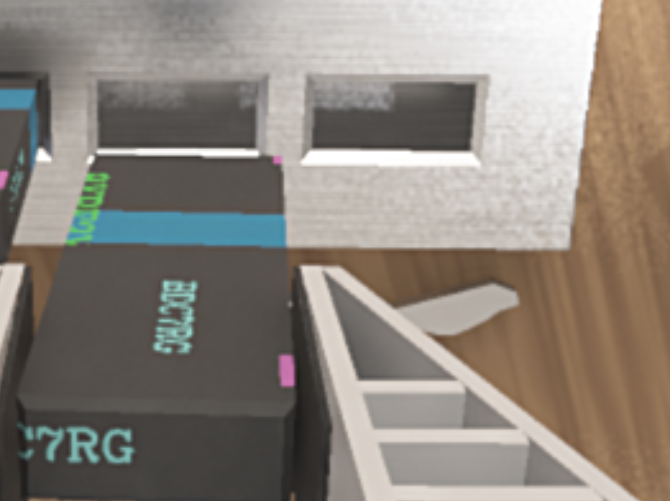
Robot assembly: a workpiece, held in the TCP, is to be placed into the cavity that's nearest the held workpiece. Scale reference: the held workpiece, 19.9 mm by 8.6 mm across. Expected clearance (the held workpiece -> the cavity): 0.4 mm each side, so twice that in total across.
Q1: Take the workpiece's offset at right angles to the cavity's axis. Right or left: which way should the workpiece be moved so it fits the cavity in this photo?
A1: left

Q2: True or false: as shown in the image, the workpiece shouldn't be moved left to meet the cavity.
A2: False

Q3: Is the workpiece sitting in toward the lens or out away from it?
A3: in

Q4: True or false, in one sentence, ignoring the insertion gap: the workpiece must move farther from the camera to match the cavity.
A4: True, it must move farther from the camera.

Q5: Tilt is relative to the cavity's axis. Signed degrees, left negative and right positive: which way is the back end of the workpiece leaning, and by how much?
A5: -2°
